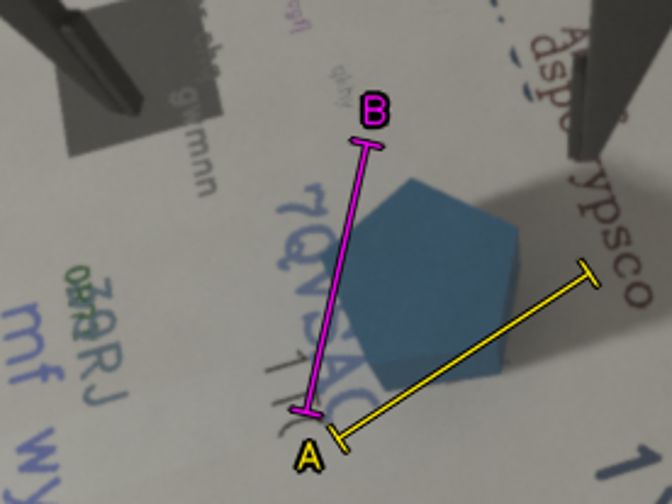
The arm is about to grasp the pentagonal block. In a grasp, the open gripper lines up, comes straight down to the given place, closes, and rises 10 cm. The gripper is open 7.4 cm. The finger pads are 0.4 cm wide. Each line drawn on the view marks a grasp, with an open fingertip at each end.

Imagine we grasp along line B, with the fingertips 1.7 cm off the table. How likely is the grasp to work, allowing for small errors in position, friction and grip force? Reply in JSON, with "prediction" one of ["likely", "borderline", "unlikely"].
{"prediction": "unlikely"}
